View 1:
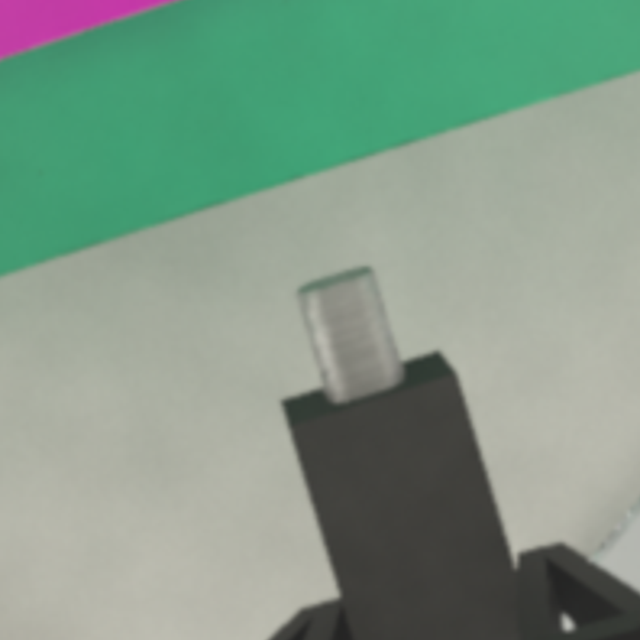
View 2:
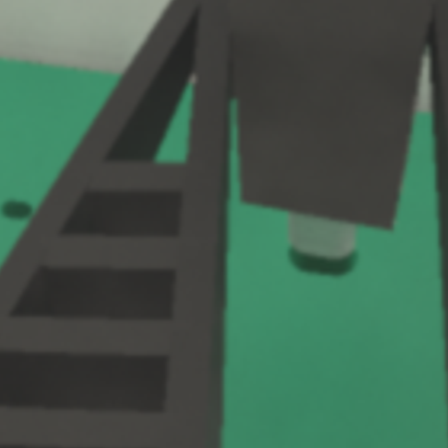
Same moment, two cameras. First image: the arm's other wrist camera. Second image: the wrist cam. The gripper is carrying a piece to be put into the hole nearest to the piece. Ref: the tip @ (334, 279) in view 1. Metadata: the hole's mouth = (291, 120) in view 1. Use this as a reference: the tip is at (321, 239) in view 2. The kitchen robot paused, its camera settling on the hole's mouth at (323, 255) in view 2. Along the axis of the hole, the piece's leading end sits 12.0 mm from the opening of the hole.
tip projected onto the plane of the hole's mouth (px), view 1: (286, 131)

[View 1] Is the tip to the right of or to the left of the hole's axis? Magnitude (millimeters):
left, 0.6 mm

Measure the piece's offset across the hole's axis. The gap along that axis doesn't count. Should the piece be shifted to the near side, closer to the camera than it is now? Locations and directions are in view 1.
No

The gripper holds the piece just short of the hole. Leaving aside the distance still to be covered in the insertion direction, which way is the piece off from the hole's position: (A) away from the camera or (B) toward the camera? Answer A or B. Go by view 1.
B
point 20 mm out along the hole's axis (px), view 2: (325, 136)

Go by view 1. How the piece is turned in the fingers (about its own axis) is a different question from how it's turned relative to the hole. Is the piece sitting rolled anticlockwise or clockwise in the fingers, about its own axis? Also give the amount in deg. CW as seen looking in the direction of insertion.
clockwise, 12 degrees

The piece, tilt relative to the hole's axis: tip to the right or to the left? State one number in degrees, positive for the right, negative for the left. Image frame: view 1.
1

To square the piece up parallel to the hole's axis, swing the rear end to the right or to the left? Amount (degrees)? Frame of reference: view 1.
right, 1 degree
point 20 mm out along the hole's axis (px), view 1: (365, 352)
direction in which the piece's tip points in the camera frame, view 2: [-0.02, 0.71, 0.71]

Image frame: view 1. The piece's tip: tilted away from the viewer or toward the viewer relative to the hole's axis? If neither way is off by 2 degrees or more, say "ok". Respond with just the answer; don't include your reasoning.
ok
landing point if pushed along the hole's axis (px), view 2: (320, 304)

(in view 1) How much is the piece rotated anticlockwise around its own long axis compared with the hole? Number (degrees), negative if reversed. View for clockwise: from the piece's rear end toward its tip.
-3
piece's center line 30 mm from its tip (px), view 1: (436, 617)
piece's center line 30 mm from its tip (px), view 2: (334, 24)
